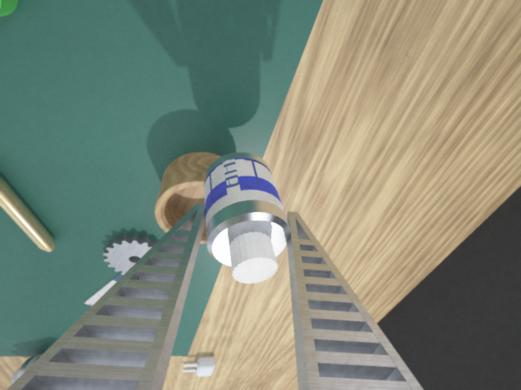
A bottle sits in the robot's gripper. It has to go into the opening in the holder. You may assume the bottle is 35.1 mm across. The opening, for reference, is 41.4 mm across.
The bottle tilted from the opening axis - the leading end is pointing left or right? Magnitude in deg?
left, 4 degrees

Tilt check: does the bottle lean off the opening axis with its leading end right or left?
left

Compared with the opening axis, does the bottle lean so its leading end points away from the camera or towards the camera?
towards

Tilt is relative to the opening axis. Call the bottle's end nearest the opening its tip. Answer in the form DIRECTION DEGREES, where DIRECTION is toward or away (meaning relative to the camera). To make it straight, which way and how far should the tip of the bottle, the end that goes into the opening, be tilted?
away 3

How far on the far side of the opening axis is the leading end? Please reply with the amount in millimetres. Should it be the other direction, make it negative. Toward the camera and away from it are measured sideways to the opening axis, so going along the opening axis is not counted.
-29.6
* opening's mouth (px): (200, 215)
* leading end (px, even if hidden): (237, 177)
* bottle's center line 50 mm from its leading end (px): (252, 257)
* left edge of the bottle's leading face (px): (207, 178)
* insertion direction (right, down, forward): [-0.12, -0.63, 0.76]
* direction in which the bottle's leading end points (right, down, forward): [-0.18, -0.67, 0.72]
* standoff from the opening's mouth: 2.3 mm
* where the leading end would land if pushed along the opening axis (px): (237, 175)
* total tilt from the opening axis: 5 degrees
